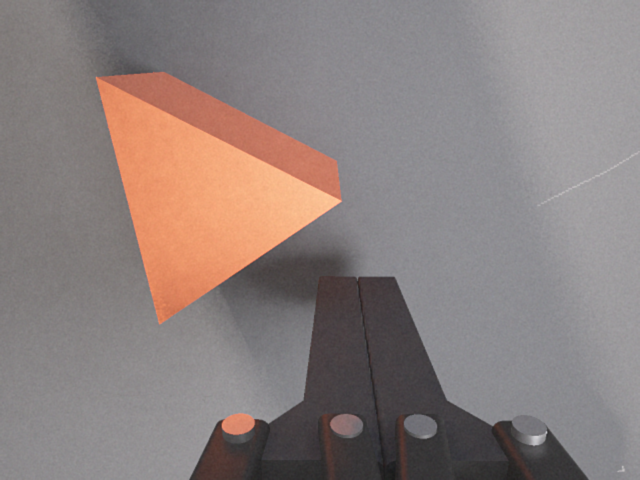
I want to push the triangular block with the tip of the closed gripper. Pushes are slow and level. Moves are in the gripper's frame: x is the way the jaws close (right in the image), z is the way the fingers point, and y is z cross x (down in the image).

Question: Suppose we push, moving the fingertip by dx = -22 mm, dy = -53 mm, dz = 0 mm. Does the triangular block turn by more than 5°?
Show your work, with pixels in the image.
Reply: The push goes from (356, 313) to (261, 100).
In the image, it goes mostly up.
The center of mass is at (220, 182).
The push's line passes right of the center of mass.
Pushing up, right of the center of mass, turns it counterclockwise.
Answer: Yes.
